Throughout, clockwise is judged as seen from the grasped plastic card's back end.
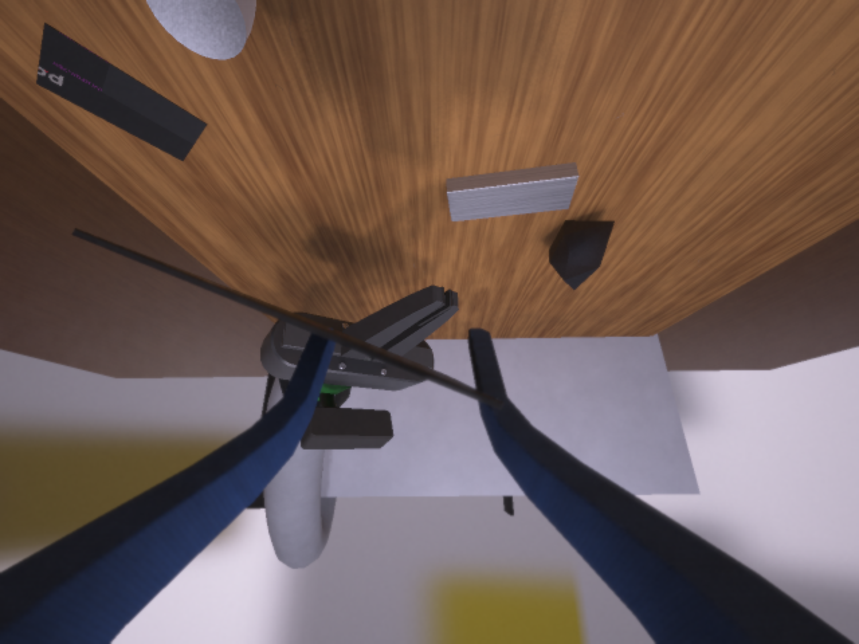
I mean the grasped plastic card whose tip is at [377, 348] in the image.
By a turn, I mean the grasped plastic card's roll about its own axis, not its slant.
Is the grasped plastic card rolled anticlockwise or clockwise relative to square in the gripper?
clockwise

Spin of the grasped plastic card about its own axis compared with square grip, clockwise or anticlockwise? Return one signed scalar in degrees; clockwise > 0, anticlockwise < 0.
22.1
